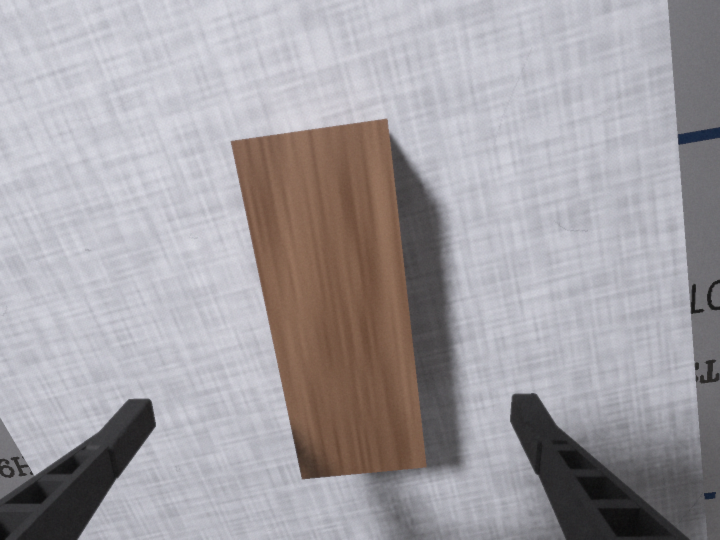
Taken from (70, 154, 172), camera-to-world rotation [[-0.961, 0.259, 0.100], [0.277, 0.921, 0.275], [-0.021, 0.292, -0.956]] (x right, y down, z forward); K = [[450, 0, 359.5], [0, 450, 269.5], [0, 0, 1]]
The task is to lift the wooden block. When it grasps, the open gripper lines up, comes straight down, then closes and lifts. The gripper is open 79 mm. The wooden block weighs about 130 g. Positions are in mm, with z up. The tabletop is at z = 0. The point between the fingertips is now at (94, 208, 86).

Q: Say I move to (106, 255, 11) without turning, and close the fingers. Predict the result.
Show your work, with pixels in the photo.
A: Open fingertips: (255, 405) and (446, 403)
Their height above the table: 11 mm
Way in: clear.
The fingers overlap it by 32 mm from their tips.
Width at the pads: 43 mm
Once gripped, the pads press on it head-on.
Weight: about 130 g
Center of mass: (343, 297), 51 mm horizontally from the middle of where it's gripped
The pads can hold that.
Answer: It's held firmly, and lifts cleanly.
